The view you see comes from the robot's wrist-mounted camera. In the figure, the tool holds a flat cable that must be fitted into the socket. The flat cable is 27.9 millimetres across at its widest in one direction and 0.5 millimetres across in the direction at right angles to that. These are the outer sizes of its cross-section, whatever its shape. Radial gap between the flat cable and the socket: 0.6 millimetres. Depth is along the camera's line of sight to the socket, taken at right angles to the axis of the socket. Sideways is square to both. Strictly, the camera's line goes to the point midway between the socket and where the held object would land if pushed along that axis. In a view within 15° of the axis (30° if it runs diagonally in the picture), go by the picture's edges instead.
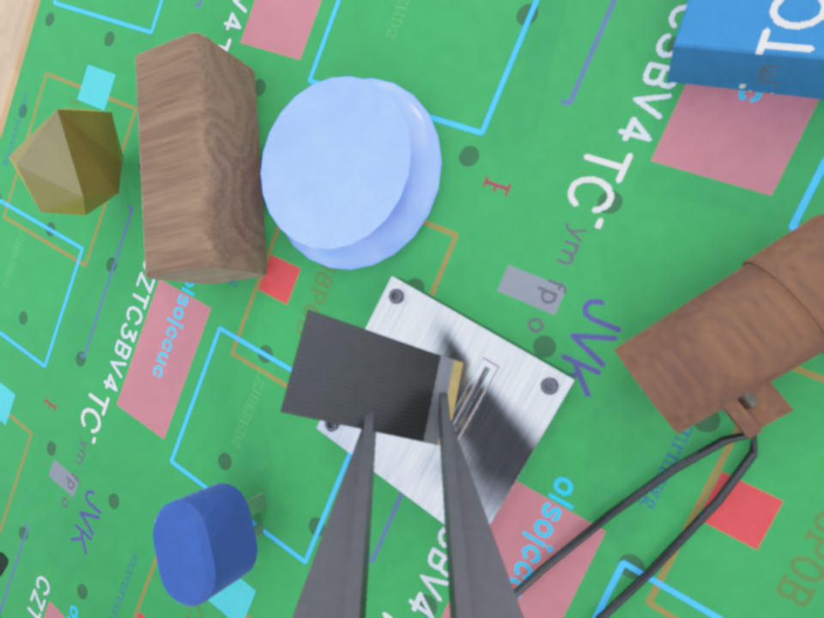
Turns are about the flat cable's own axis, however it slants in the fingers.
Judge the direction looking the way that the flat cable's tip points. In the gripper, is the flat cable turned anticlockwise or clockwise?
clockwise
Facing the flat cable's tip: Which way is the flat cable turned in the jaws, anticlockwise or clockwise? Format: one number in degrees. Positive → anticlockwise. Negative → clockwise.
19.4
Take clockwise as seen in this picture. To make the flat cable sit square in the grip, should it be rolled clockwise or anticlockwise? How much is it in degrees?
anticlockwise, 19.4°
